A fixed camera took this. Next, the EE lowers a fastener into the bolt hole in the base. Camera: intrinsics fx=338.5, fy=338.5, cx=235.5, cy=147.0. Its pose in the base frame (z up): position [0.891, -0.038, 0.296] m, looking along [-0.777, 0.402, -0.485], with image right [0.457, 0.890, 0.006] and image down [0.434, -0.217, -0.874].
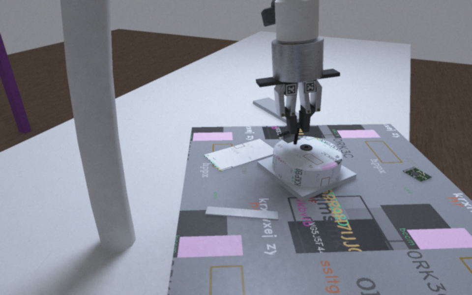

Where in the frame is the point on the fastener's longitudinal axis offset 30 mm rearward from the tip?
[298, 126]

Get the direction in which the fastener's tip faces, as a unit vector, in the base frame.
[-0.06, -0.04, -1.00]

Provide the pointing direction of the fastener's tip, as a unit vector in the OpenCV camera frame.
[-0.07, 0.85, 0.52]

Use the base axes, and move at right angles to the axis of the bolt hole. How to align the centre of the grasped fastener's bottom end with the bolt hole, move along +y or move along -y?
+y

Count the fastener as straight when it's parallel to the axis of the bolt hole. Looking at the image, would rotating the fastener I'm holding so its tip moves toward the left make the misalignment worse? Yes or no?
Yes

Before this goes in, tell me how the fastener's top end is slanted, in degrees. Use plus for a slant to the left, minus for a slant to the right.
-4°

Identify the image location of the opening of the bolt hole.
[306, 147]

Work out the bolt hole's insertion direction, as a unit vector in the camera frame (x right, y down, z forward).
[-0.01, 0.87, 0.49]

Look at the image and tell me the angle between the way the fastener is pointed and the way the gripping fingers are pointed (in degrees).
10°

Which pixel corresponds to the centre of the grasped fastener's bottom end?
[295, 143]

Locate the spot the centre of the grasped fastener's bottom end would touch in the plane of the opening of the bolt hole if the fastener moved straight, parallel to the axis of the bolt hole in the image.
[294, 146]

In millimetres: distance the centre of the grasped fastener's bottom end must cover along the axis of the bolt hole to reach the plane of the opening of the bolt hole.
5 mm

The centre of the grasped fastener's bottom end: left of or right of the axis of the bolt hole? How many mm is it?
Left, 18 mm

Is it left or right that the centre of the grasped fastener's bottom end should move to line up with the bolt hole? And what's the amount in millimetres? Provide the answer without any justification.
Right, 18 mm

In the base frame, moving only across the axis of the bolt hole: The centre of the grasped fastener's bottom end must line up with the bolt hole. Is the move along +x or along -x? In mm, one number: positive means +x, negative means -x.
+8

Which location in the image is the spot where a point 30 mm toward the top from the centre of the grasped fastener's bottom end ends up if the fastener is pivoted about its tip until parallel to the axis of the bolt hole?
[296, 126]
